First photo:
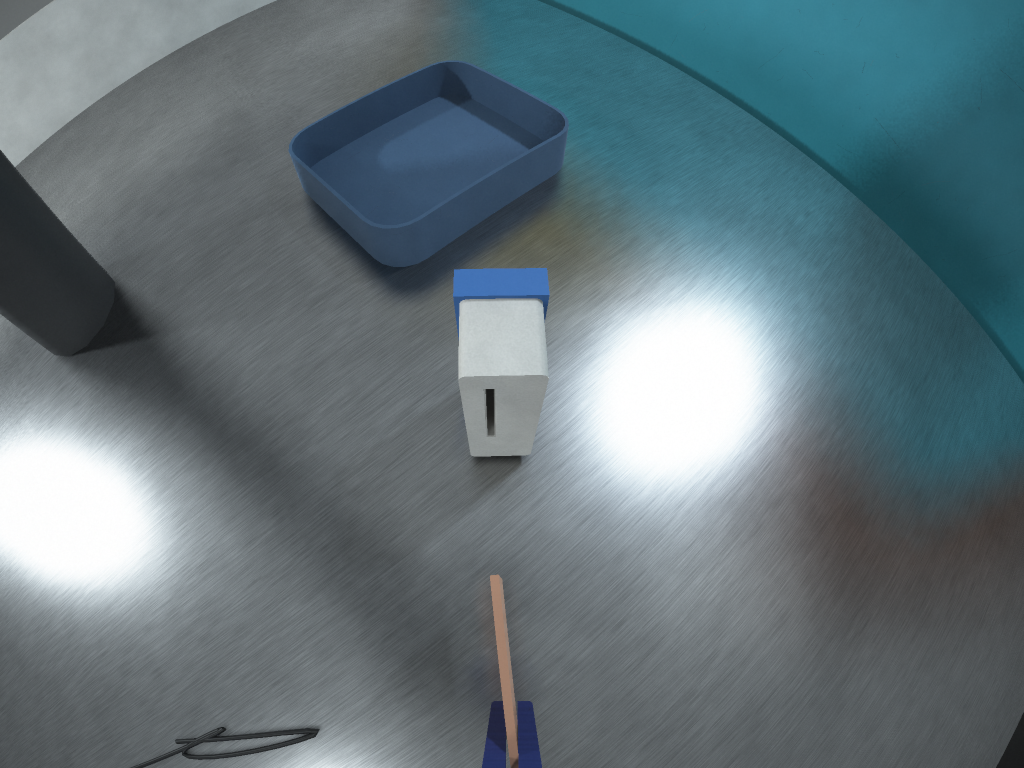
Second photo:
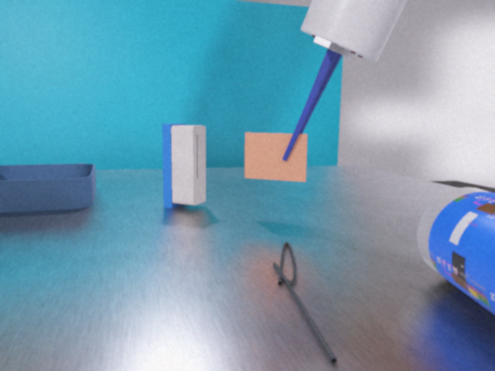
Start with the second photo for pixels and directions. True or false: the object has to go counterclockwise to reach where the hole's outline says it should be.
False.

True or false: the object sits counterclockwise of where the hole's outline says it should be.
True.

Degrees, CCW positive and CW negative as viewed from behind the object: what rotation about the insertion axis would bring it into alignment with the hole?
-1.9°

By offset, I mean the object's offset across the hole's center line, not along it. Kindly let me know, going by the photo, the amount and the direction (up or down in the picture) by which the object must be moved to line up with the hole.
Down, 5 mm

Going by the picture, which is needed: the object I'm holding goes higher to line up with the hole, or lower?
lower

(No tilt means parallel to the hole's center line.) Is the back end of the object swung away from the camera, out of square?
Yes

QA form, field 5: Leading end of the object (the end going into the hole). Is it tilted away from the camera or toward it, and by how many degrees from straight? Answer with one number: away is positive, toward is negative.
-3.7°

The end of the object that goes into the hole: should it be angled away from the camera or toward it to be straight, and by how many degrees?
Away from the camera, 3.7°
